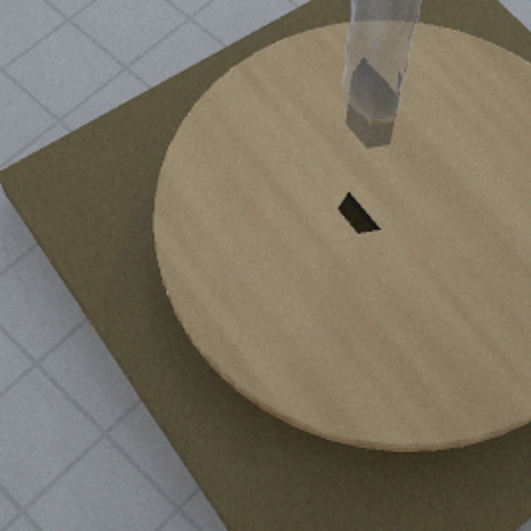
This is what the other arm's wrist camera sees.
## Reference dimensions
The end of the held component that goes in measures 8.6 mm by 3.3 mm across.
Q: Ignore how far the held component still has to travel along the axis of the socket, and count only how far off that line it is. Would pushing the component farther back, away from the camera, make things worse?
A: Yes
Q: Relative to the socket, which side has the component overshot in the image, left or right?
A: Left
